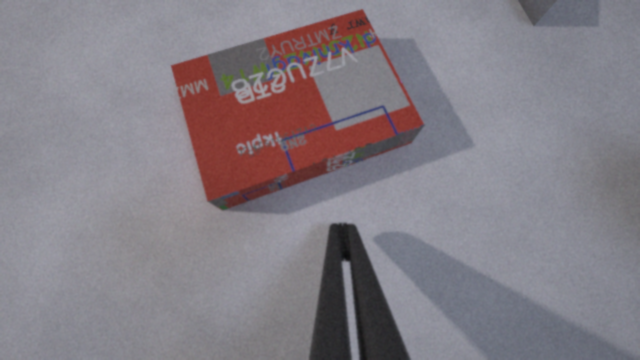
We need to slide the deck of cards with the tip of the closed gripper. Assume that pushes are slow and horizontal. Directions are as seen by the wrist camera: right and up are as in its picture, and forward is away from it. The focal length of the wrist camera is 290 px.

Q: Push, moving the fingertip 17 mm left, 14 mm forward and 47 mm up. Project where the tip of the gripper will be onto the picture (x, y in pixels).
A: (302, 121)

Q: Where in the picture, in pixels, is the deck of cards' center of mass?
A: (295, 105)

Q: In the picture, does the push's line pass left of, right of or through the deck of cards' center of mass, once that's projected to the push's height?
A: Through it

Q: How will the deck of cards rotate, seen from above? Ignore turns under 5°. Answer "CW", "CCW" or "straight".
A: straight
